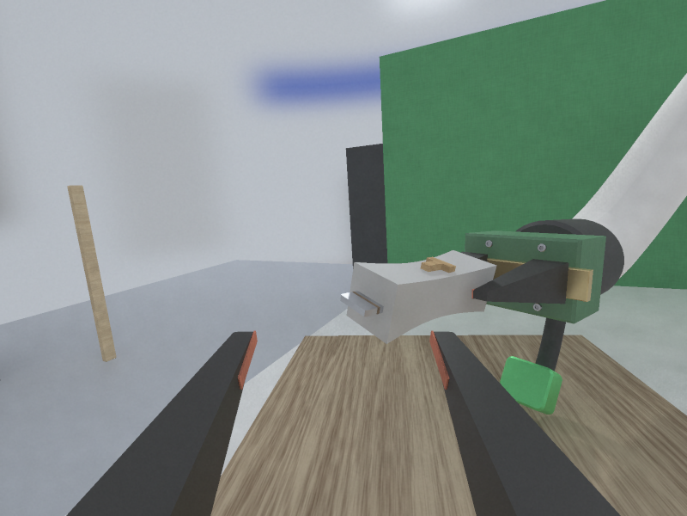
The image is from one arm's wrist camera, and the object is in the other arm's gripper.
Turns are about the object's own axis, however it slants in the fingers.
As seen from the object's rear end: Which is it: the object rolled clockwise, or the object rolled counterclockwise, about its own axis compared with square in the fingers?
Counterclockwise

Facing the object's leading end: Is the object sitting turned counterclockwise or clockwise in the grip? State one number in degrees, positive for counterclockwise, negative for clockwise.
-12

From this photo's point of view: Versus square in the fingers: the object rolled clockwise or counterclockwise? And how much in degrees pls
12° clockwise
